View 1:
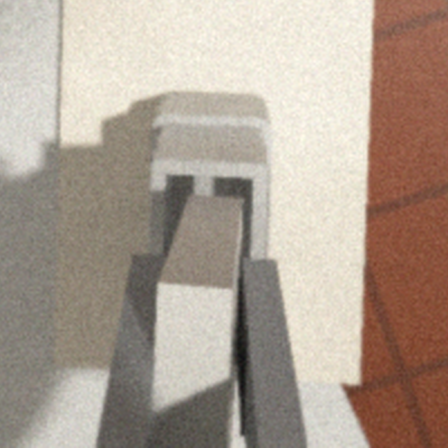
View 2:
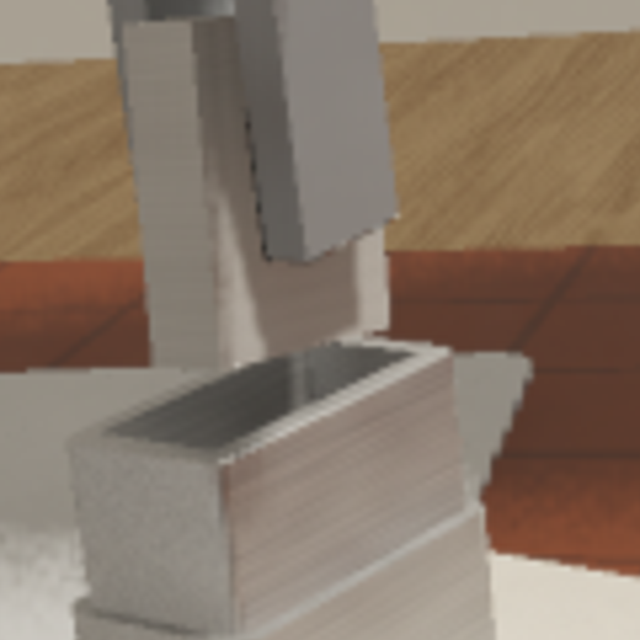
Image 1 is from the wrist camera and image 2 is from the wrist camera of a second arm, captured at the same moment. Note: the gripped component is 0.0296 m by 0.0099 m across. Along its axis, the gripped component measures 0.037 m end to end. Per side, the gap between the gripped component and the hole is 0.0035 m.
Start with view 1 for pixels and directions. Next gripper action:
Tilt the gripped component's tail end 4° to the right and 7° away from the viewer, pivoting on its leading end. Then push it straight in.
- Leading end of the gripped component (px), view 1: (213, 279)
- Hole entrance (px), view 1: (206, 270)
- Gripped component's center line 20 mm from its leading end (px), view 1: (202, 336)
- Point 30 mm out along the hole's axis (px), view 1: (200, 384)
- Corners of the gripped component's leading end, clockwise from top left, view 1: (190, 194), (242, 198), (237, 367), (183, 362)
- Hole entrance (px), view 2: (263, 391)
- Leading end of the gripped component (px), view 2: (275, 347)
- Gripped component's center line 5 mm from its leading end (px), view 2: (271, 303)
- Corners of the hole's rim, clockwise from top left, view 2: (98, 432), (307, 338), (420, 352), (214, 451)
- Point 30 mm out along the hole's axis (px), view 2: (232, 130)
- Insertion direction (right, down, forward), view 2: [0.11, 0.95, 0.29]
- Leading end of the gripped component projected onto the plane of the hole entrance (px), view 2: (280, 389)
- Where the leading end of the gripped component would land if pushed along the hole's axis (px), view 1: (213, 264)
